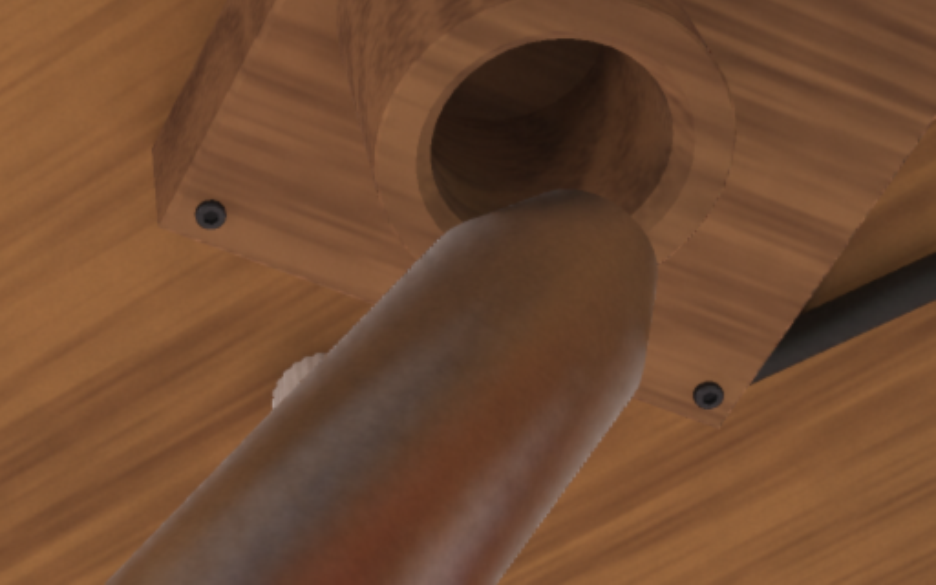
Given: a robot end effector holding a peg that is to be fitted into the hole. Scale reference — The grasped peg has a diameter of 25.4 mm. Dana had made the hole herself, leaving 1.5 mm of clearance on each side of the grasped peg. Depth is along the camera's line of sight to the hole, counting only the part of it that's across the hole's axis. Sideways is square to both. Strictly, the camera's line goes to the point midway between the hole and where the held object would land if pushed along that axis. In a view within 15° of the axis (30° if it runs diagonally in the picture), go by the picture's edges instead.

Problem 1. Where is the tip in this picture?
(583, 258)
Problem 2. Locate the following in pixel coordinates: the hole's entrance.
(555, 154)
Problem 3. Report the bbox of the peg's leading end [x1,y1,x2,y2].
[511, 189, 657, 325]
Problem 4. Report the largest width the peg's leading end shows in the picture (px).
158
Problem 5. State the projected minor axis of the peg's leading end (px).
123
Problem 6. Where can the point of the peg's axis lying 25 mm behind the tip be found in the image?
(488, 371)
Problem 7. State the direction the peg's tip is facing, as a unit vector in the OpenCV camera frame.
[0.57, -0.38, 0.73]
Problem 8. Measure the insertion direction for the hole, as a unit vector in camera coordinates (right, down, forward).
[0.00, -0.45, 0.89]
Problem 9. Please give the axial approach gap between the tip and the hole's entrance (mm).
16
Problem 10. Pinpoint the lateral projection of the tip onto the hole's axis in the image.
(587, 230)
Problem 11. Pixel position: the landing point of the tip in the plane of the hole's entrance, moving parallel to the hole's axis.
(551, 181)
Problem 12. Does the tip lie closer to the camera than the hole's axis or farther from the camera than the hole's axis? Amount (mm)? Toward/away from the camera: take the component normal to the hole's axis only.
3 mm farther
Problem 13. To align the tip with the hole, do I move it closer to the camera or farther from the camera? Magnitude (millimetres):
3 mm closer
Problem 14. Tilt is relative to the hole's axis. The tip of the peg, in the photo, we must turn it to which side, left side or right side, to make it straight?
left
